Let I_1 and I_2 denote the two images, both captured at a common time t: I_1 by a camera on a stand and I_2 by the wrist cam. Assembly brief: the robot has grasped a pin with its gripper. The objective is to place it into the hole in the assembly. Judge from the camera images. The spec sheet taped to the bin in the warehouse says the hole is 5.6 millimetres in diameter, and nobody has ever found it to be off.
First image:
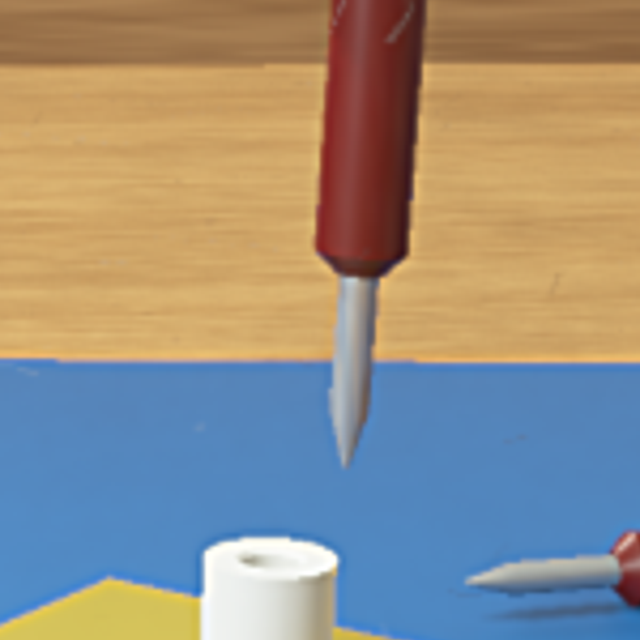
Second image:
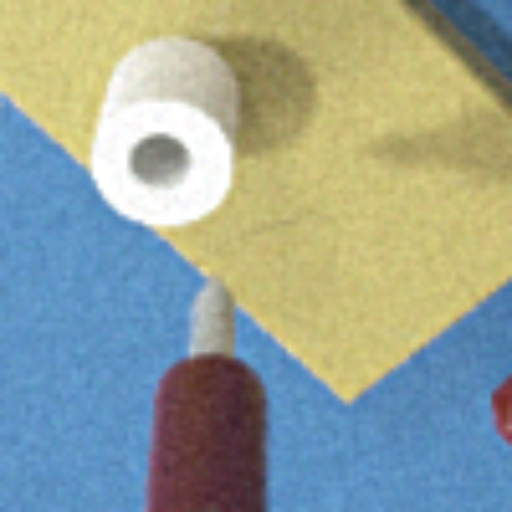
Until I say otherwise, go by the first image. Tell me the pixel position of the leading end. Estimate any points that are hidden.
[345, 468]
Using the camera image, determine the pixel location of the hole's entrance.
[270, 558]
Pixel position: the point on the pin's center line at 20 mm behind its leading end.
[361, 247]
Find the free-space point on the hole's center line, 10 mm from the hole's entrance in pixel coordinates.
[274, 452]
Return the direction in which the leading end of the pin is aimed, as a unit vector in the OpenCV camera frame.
[-0.08, 0.98, 0.18]
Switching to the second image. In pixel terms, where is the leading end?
[216, 276]
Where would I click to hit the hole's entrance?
[162, 164]
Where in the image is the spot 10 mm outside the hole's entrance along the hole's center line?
[151, 220]
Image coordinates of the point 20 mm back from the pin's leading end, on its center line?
[211, 404]
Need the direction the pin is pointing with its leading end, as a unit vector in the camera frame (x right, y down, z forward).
[0.06, -0.41, 0.91]
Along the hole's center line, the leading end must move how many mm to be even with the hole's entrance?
9.8 mm
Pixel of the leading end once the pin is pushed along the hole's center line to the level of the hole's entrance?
[223, 219]
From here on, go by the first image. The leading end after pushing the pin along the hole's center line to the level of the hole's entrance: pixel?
[341, 572]
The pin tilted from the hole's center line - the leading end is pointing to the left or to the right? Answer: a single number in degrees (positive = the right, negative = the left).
-2
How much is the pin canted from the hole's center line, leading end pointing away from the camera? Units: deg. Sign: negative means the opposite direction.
-3
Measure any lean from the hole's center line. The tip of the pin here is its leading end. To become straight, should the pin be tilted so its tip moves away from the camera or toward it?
It should be tilted so its tip moves away from the camera.
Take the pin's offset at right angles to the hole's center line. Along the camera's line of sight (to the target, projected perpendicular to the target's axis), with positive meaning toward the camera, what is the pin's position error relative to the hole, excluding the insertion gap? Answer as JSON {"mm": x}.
{"mm": 3.7}
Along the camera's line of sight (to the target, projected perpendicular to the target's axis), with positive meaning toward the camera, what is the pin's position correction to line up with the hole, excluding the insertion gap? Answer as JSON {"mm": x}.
{"mm": -3.7}
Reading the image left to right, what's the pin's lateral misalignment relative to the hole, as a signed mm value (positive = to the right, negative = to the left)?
+6.4 mm
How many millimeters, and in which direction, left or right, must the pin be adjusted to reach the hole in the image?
6.4 mm, left
